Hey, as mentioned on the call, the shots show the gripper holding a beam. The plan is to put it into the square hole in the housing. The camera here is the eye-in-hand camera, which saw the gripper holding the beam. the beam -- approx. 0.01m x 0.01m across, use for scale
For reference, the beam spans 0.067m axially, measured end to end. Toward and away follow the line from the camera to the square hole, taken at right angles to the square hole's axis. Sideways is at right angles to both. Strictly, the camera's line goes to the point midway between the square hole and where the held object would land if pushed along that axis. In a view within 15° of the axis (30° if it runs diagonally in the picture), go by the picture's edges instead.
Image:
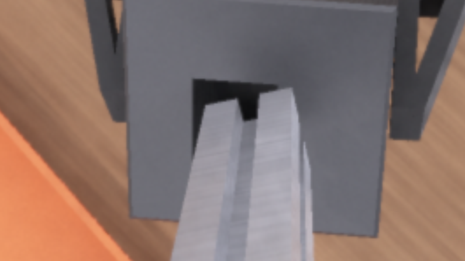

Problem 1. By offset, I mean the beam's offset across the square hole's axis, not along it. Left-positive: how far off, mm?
-3.3 mm

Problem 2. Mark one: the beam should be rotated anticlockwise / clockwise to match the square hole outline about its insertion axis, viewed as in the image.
clockwise

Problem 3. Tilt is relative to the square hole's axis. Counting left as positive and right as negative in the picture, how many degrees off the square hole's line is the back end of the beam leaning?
-5.7°

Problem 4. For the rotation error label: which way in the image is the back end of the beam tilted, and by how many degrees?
Right, 5.7°

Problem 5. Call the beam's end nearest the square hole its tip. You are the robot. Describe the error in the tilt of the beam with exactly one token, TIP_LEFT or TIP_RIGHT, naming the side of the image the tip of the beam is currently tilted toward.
TIP_LEFT

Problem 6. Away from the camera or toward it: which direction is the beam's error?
Toward the camera.

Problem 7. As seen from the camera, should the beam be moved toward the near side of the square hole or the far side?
far

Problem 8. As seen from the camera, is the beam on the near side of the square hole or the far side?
near
